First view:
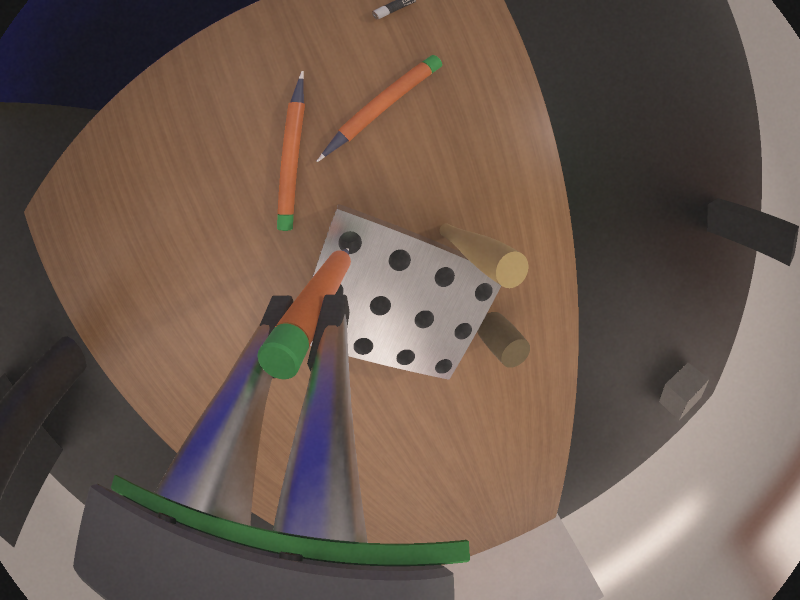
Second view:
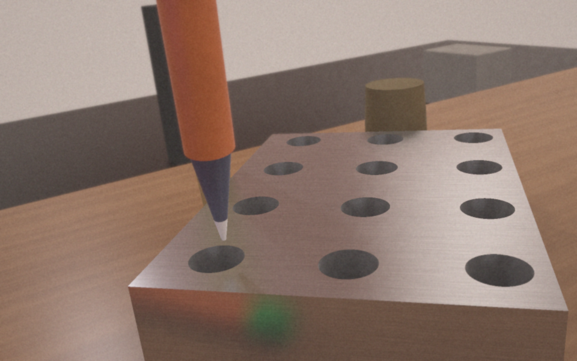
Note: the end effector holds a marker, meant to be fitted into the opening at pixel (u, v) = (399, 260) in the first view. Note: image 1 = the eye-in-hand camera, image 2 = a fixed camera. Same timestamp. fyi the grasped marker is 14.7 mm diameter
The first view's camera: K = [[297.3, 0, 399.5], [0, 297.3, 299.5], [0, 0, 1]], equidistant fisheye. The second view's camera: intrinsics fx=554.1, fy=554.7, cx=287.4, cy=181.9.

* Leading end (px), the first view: (347, 249)
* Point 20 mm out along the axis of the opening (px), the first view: (404, 267)
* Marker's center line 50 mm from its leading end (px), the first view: (334, 269)
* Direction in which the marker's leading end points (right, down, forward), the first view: [0.00, -0.40, 0.91]
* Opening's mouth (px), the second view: (255, 205)
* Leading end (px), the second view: (223, 239)
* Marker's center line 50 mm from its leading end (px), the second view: (200, 89)
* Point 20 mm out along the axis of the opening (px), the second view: (249, 157)
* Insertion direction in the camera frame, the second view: [0.09, 0.93, 0.35]
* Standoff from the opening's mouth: 0.0074 m
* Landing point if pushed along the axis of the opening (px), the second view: (227, 259)
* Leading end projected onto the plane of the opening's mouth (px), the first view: (347, 246)
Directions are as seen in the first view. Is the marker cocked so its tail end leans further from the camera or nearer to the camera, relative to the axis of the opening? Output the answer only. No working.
Nearer
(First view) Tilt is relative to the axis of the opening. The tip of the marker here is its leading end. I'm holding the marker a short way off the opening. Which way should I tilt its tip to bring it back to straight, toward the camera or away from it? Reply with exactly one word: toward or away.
toward
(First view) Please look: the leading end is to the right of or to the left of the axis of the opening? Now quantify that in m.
Left, 0.0349 m
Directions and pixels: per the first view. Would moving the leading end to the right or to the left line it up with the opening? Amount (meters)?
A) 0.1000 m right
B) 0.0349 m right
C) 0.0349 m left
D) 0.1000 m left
B
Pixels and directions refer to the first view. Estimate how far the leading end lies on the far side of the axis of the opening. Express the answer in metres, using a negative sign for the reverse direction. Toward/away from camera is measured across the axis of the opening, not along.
-0.0263
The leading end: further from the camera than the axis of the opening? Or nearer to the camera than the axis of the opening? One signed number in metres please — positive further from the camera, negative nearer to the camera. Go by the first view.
-0.0263
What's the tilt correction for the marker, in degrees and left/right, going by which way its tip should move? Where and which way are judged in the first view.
10° left
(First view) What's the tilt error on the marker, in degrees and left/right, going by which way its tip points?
10° right
